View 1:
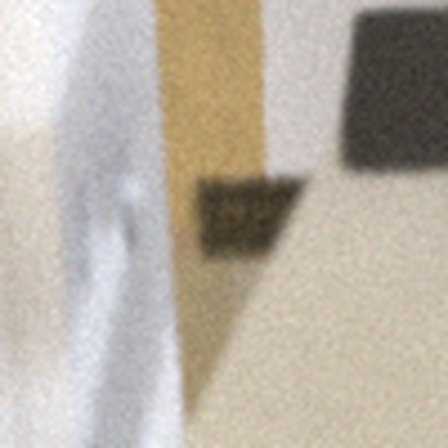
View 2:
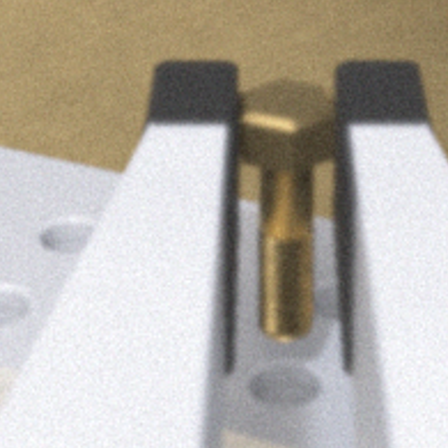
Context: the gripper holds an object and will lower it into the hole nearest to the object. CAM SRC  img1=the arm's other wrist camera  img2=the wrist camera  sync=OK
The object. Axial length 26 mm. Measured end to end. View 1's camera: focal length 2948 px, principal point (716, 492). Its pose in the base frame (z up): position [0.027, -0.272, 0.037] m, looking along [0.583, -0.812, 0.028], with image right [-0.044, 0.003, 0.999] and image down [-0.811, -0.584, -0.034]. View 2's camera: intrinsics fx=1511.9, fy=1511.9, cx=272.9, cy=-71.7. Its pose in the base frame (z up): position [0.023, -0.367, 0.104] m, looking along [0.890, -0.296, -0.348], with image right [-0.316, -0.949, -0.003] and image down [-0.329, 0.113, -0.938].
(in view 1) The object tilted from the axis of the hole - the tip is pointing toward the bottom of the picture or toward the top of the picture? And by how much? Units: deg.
0°
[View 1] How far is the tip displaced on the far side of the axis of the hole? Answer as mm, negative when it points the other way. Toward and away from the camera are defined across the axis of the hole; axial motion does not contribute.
0.4
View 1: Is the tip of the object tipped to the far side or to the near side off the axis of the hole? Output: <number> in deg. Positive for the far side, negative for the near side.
0
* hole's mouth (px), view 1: (87, 226)
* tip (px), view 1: (197, 219)
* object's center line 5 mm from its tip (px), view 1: (278, 217)
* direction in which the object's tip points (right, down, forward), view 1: [-1.00, 0.03, -0.03]
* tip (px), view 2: (285, 325)
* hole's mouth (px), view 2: (285, 382)
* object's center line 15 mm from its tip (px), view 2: (286, 200)
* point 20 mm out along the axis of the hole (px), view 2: (285, 217)
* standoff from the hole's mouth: 6.7 mm
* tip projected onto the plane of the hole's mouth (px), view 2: (285, 379)
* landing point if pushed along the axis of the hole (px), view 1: (88, 223)
